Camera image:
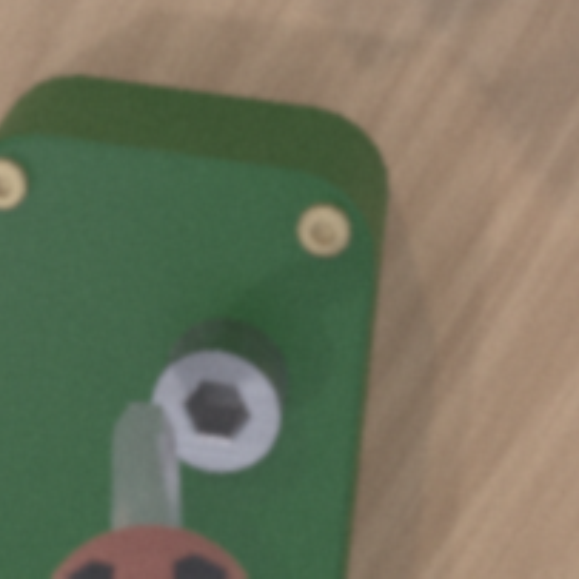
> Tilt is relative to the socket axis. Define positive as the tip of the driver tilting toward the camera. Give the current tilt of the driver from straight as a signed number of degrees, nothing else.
-12
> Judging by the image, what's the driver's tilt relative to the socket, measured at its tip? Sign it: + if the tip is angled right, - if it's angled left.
-7°
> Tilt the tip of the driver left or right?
Right
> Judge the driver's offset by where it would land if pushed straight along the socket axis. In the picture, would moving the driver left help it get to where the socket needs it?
No
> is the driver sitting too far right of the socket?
no
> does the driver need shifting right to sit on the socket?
yes
